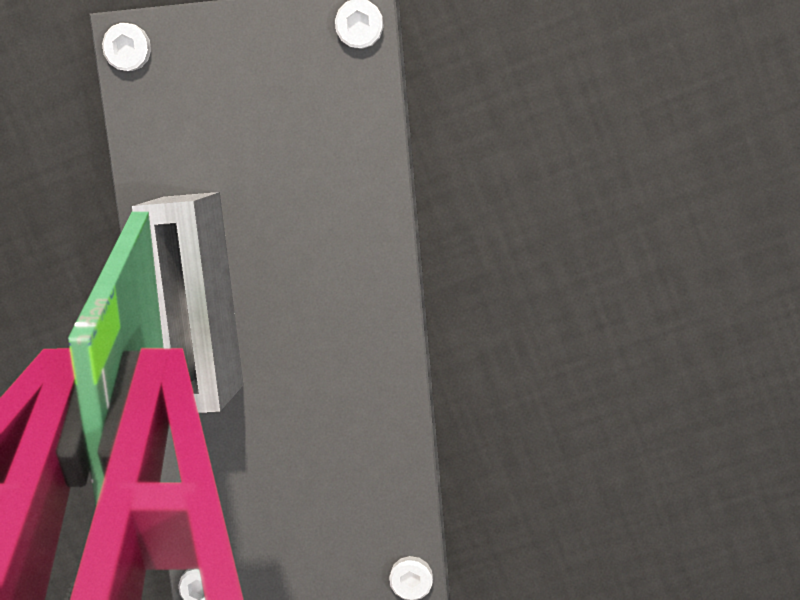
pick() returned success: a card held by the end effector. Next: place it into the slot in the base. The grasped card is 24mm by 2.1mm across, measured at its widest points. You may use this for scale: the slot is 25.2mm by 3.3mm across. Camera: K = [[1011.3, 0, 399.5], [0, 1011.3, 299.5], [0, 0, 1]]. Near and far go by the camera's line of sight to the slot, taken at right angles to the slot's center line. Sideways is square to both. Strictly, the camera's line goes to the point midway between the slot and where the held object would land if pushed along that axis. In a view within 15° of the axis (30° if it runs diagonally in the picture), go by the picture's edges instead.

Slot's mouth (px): (176, 310)
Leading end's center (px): (150, 293)
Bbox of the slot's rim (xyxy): [153, 222, 198, 395]
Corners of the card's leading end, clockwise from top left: (132, 210), (149, 210), (166, 369), (151, 369)
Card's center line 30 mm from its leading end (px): (98, 425)
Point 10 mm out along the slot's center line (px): (153, 325)
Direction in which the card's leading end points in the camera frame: [-0.03, -0.48, 0.88]
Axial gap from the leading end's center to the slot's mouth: 10 mm
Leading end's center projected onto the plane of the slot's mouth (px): (173, 280)

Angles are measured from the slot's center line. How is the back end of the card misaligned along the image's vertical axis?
Tilted down

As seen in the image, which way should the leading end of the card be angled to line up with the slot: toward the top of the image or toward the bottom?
bottom

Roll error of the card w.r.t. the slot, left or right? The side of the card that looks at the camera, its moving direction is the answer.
Right
